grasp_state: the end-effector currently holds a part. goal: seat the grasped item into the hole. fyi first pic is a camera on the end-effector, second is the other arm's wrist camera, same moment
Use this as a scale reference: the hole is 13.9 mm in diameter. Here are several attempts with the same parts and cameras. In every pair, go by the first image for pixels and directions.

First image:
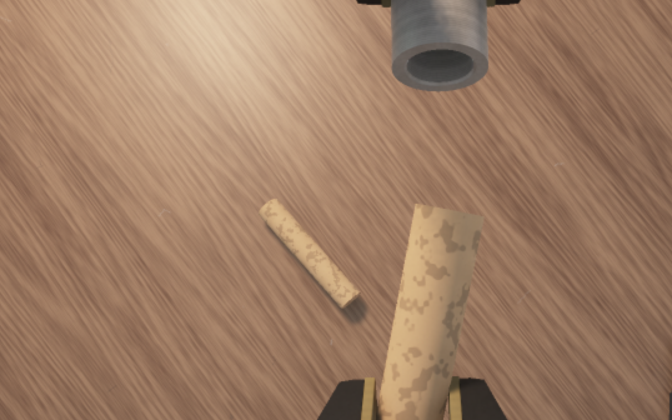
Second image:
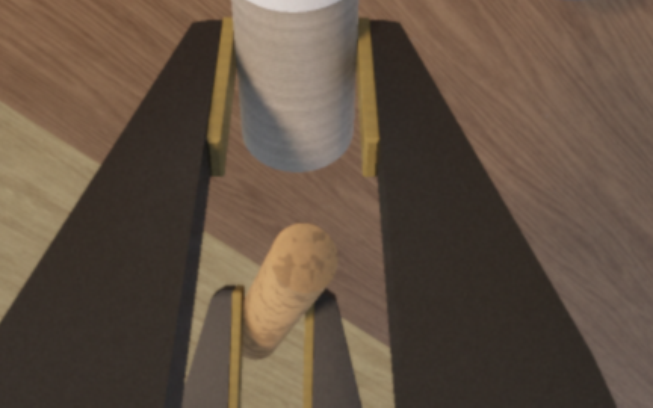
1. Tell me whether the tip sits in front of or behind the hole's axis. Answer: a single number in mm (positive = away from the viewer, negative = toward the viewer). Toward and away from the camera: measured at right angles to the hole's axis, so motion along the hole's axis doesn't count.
-5

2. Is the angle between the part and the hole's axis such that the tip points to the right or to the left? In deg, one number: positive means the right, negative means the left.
12

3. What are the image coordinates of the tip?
[449, 210]

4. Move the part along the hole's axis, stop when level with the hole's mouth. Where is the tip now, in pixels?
[446, 55]

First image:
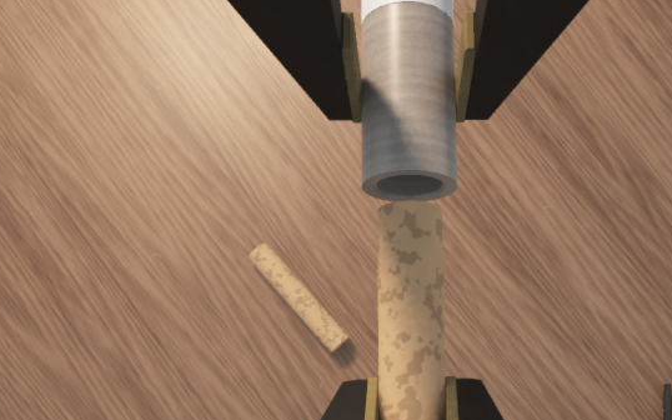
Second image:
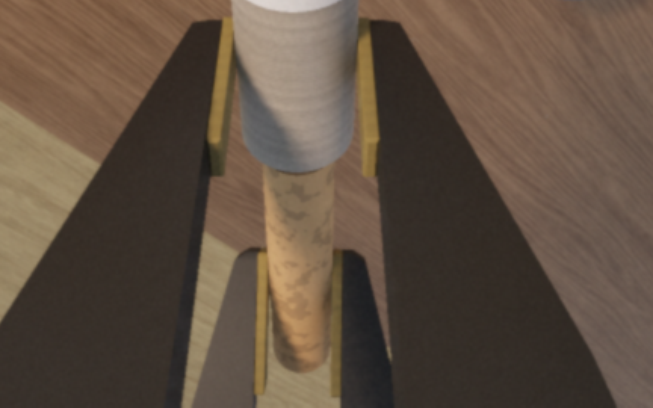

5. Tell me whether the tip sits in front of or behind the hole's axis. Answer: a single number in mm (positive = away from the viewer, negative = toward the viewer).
0

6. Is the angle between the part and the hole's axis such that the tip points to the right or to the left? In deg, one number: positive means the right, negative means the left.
0

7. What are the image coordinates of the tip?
[409, 211]

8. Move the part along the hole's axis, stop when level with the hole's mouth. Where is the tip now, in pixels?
[409, 187]

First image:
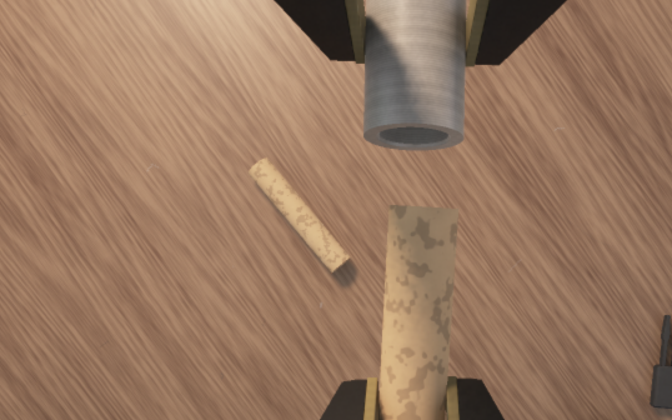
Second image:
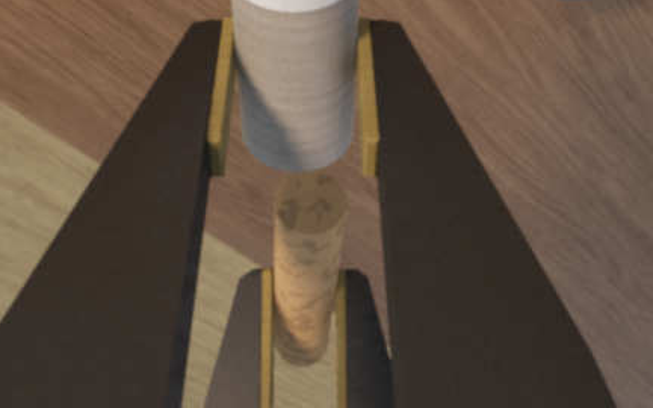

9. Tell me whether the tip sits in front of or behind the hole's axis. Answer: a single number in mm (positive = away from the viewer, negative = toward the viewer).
-5

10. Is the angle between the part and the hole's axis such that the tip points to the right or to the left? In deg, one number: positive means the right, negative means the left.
2

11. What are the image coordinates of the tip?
[423, 207]

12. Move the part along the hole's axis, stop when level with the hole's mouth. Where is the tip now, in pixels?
[425, 131]
